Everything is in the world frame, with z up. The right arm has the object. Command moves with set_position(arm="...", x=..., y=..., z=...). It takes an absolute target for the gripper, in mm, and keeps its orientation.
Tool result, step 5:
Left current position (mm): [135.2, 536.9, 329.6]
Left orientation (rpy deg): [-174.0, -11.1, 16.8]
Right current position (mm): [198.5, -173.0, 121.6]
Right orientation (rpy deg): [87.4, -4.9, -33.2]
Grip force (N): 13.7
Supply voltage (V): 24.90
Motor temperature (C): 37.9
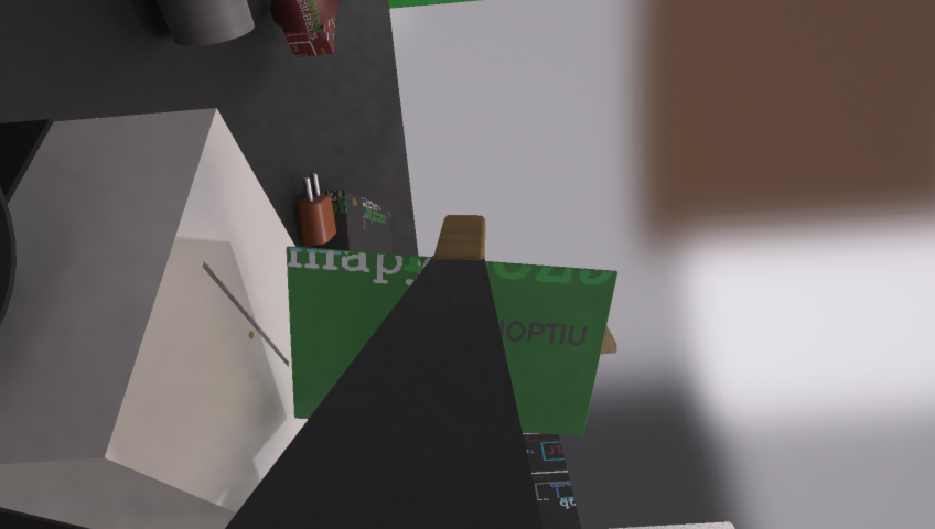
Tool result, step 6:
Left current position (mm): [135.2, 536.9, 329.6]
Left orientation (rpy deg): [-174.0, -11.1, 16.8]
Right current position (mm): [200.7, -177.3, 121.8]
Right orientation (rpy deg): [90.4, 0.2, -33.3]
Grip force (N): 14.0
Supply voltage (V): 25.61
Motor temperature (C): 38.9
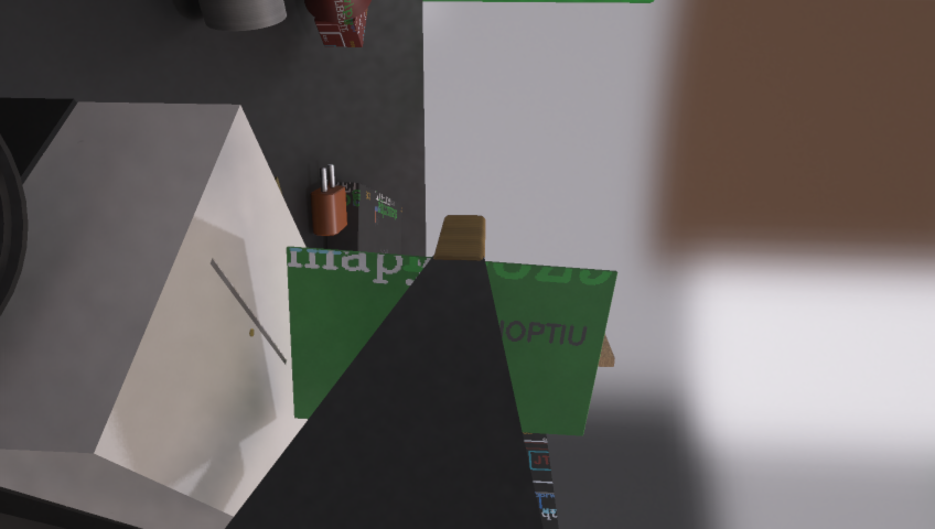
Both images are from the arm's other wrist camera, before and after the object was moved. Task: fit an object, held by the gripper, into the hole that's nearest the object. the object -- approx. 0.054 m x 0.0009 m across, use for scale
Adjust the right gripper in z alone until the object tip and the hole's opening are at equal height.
set_position(arm="right", x=200.7, y=-177.3, z=115.4)
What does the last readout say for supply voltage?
25.61 V
